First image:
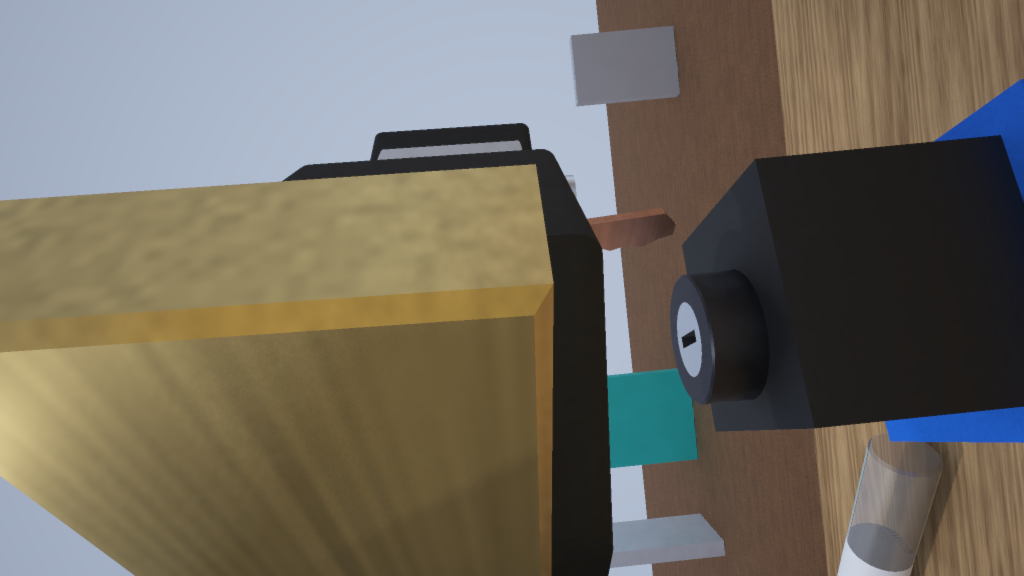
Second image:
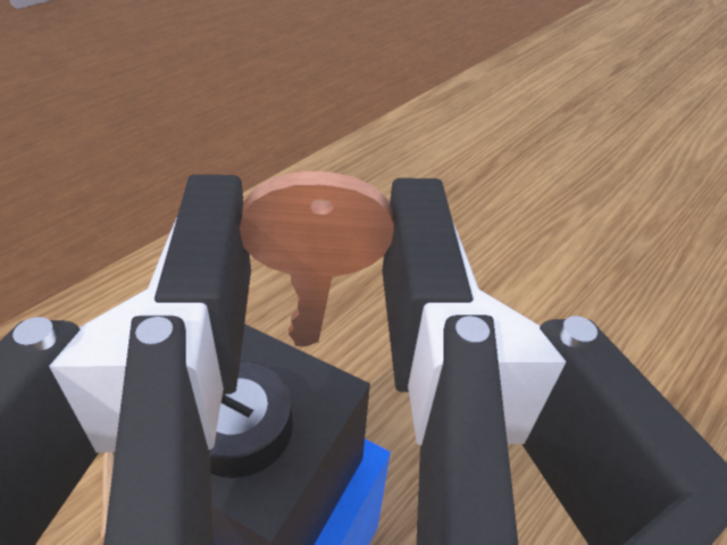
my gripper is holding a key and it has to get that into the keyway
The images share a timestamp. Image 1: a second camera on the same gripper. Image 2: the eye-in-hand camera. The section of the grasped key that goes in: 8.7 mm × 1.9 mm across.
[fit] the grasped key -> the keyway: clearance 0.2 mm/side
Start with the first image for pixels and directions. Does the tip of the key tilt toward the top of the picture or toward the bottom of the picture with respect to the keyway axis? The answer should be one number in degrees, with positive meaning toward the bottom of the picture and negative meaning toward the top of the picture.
-4
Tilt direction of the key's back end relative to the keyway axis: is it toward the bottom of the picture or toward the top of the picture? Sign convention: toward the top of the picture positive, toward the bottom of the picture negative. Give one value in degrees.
-4
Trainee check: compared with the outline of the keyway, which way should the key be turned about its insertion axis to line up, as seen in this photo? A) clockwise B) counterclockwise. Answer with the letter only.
A
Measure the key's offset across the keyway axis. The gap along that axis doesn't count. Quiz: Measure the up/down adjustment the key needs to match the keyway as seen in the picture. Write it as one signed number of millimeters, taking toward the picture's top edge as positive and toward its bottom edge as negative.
-22.6 mm
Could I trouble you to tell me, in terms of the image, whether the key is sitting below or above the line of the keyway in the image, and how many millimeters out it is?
Above, 22.6 mm
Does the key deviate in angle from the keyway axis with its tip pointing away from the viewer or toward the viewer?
Away
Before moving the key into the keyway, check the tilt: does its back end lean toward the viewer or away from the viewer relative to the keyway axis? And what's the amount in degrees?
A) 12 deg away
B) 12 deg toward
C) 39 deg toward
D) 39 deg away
B
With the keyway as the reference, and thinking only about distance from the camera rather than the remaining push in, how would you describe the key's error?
Further from the camera than the target
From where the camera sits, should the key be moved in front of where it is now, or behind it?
in front
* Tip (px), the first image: [672, 226]
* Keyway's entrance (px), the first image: [688, 339]
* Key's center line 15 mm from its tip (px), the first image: [602, 237]
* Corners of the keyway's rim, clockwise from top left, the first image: [681, 337], [694, 329], [696, 341], [683, 348]
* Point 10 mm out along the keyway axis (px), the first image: [638, 344]
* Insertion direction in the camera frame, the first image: [0.99, -0.10, 0.02]
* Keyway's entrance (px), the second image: [235, 405]
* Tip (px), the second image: [300, 343]
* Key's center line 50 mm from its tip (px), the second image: [318, 221]
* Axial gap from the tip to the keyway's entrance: 0.5 mm
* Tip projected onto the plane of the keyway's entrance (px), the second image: [300, 344]
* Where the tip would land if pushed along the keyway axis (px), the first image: [674, 226]
